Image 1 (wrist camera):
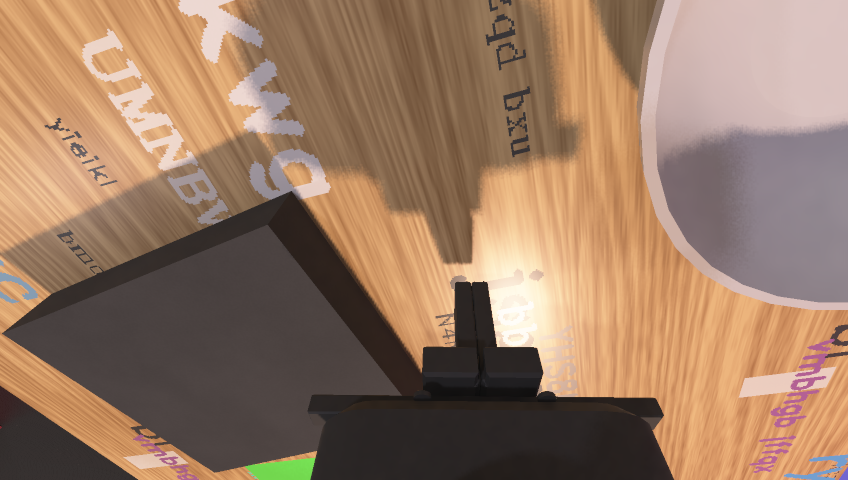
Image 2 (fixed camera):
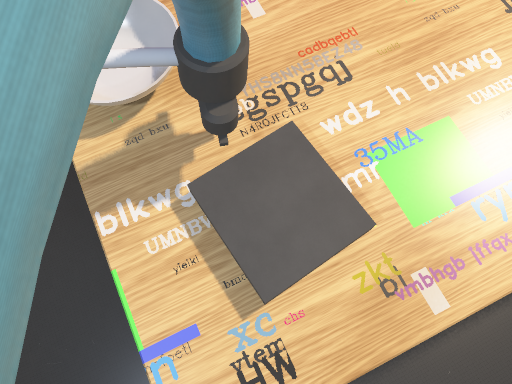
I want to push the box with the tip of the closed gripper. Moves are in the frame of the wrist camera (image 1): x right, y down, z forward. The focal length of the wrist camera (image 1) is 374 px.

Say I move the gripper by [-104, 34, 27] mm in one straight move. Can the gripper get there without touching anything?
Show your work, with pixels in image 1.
Path of the gripper's tip: [469, 297] to [240, 360]
Height above the table: 15 mm to 15 mm
After 39 mm, a finger hits the box at [368, 354].
Answer: No

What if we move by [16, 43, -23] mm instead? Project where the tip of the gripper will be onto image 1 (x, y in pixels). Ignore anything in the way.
[524, 436]
